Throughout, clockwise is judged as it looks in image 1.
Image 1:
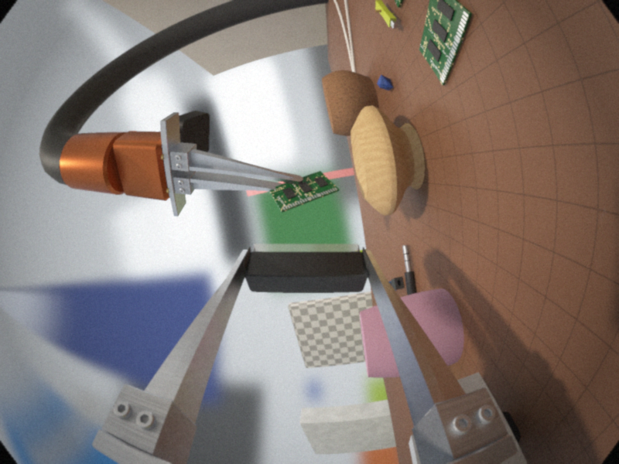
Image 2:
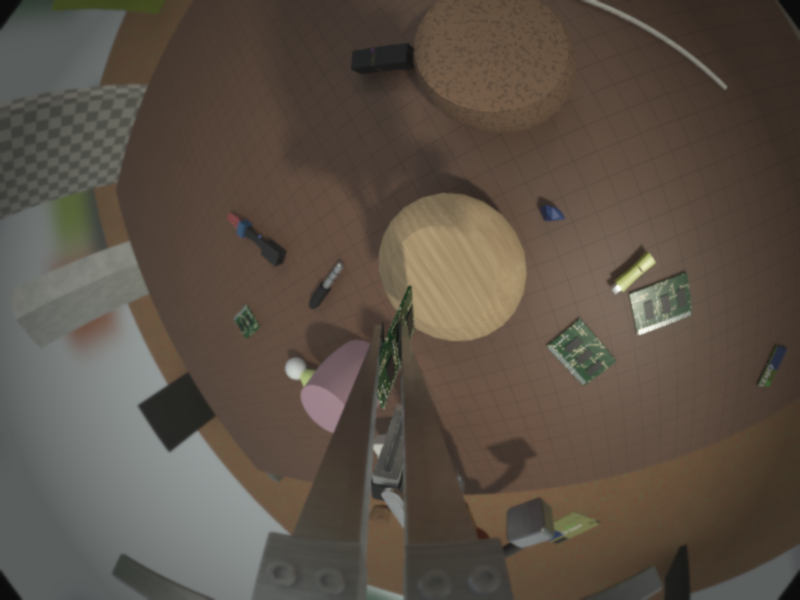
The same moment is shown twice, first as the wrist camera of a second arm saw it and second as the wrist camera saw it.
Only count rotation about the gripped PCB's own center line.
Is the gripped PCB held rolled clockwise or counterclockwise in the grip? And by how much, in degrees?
counterclockwise, 18°

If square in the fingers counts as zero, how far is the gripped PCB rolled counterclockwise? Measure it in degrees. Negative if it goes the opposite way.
18

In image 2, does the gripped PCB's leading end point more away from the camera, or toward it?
away
